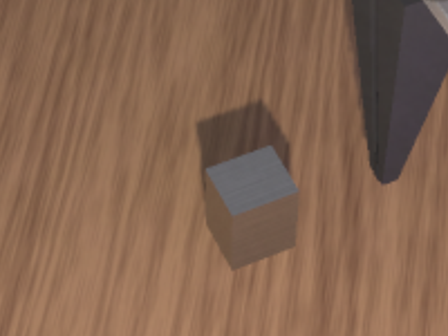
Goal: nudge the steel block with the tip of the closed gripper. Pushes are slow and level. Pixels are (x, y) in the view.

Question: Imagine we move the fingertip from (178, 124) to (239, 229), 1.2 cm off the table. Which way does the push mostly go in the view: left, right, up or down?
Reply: down

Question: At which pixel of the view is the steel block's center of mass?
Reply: (251, 208)

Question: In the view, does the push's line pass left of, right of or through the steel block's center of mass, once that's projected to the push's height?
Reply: Left of it

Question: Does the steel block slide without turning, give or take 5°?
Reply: No
